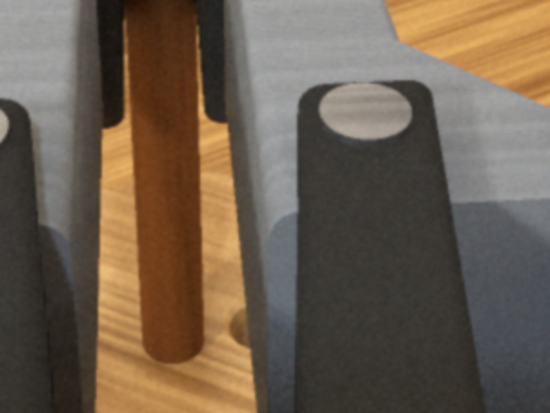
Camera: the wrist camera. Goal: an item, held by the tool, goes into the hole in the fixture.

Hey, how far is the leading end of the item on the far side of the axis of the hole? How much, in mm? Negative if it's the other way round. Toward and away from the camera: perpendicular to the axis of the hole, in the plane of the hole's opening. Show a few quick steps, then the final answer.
Tip at [173, 340], hole at [260, 323]
Gap along the axis ≈ 0.2 mm
Pushed straight in, it lands at [173, 341]
Its miss has a component of 14.6 px closer to the camera
Scale that way ≈ 7.13 px/mm
Offset = 14.6 / 7.13 = 2.0 mm
So: -2.0

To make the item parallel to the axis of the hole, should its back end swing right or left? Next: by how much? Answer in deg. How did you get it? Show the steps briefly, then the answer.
Tip at [173, 340]
30 mm back along its center line: [164, 102]
If it were straight, that would be at [158, 100]
The difference has a component of 5.2 px right
At about 10.79 px/mm, that's 5.2 / 10.79 = 0.5 mm
Its back end leans asin(0.5 / 30) = 1° that way, so its tip points left
So: Left, 1°

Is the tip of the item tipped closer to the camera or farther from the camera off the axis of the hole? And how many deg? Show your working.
If it were straight, the item would be seen about 45° from end-on
It's seen about 44° from end-on
Its back end leans 45 - 44 = 1° closer to the camera, so its tip points farther from the camera
So: Farther, 1°
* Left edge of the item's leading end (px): [142, 341]
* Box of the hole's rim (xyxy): [229, 300, 292, 346]
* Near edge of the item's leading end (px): [173, 364]
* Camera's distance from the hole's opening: 15.7 cm
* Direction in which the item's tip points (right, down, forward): [0.01, 0.88, 0.47]
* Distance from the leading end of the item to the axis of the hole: 9.3 mm
